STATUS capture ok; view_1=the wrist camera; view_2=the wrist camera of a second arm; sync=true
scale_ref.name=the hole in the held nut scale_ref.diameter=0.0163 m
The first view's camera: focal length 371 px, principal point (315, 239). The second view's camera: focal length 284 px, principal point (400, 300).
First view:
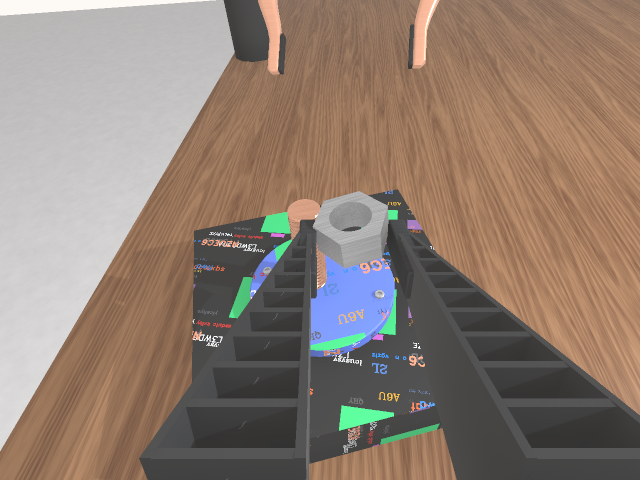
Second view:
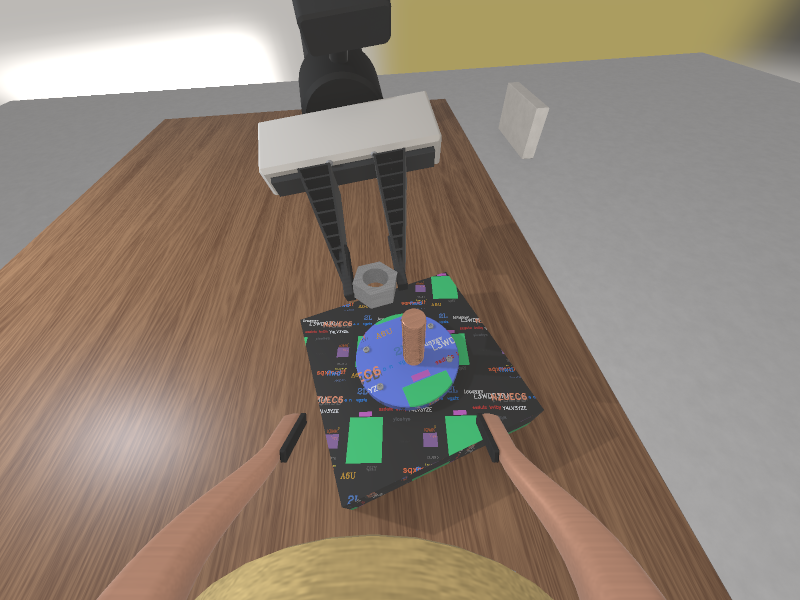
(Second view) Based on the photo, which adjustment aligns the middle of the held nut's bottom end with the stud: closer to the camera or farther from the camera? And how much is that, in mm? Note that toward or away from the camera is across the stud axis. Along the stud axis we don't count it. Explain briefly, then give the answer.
The second view: lower end at (375, 291), stud at (413, 317)
The first view: lower end at (353, 240), stud at (303, 209)
Let g be the gap along the axis, d the offset away from the second view's camera, and s the offset to the right in the second view
s ≈ -23.2 mm
In the second view it looks 17.2 mm out along the axis: 0.57 g + 0.82 d + 0.09 s = 17.2
In the first view it looks -15.1 mm out along the axis: 0.75 g - 0.65 d + 0.13 s = -15.1
Solving: g = 2.7 mm, d = 21.7 mm
Answer: 21.7 mm closer
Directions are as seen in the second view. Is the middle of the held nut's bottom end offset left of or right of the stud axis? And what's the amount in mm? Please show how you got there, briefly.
Lower end at (375, 291), stud at (413, 317)
Gap along the axis ≈ 2.7 mm
Pushed straight on, it lands at (376, 294)
Its miss has a component of 35.7 px left
Scale that way ≈ 1.54 px/mm
Offset = 35.7 / 1.54 = 23.2 mm
Answer: 23.2 mm left
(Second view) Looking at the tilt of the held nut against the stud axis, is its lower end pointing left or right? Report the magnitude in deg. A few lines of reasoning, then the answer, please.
Lower end at (375, 291)
10 mm back along its center line: (375, 281)
If it were straight, that would be at (374, 281)
The difference has a component of 1.5 px right
At about 1.57 px/mm, that's 1.5 / 1.57 = 1.0 mm
Its rear end leans asin(1.0 / 10) = 6° that way, so its lower end points left
Answer: 6° left
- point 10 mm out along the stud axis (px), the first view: (301, 192)
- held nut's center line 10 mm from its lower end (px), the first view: (351, 222)
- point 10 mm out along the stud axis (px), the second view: (413, 308)
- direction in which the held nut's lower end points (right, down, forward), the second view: [-0.06, 0.63, 0.77]
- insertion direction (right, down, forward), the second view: [0.03, 0.62, 0.78]
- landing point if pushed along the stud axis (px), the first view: (353, 245)
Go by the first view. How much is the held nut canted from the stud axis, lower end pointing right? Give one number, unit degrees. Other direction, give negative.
5
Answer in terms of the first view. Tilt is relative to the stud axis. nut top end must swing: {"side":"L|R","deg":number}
{"side":"R","deg":5}
